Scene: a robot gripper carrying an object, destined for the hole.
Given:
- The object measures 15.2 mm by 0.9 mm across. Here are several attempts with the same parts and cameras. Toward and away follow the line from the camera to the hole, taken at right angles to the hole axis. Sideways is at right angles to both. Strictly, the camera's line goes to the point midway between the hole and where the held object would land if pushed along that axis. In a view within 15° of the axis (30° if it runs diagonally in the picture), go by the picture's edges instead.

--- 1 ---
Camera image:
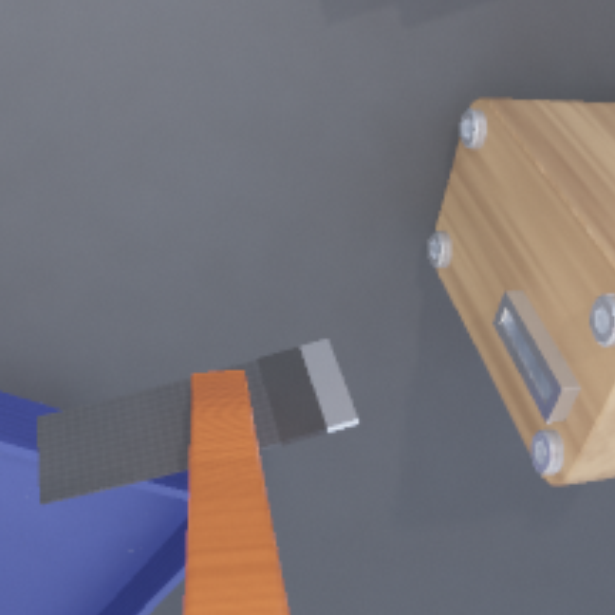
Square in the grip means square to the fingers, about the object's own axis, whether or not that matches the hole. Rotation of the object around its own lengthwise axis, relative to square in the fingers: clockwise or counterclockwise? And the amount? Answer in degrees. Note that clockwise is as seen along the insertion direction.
11.8° clockwise

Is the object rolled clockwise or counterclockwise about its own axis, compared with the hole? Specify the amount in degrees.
0.0°

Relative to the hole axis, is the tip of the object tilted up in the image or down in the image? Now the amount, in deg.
13.6° up

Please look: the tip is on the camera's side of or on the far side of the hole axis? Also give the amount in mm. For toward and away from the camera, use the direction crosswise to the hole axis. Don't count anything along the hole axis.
0.3 mm to the camera's side

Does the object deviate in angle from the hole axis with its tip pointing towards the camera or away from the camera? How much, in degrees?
12.6° towards

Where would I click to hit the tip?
(342, 379)

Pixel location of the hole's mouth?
(525, 354)

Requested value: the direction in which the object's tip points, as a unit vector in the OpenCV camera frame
[0.96, -0.27, -0.05]

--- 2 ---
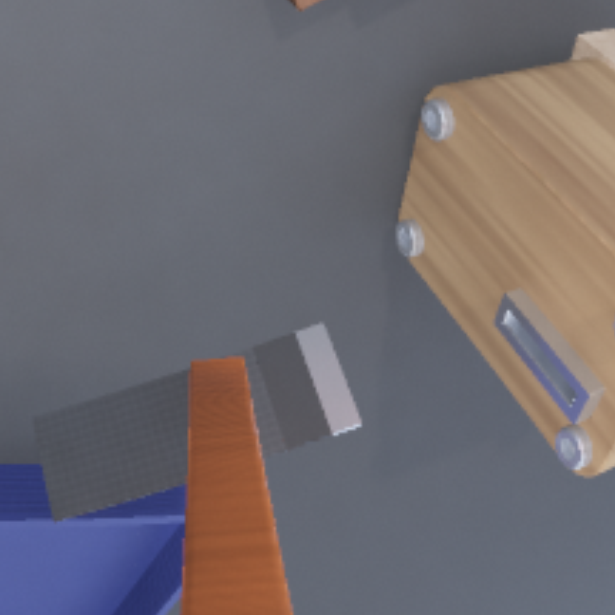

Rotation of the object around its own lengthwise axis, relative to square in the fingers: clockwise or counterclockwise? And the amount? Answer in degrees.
32.1° clockwise

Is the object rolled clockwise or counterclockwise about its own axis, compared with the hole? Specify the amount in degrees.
13.1° clockwise

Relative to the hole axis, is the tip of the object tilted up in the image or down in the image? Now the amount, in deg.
1.8° up

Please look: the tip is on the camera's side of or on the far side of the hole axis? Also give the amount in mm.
4.1 mm to the far side

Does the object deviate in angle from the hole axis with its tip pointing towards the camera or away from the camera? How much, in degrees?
18.6° towards

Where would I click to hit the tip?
(342, 372)

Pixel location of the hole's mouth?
(539, 357)

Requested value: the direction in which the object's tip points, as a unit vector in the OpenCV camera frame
[0.95, -0.32, -0.04]
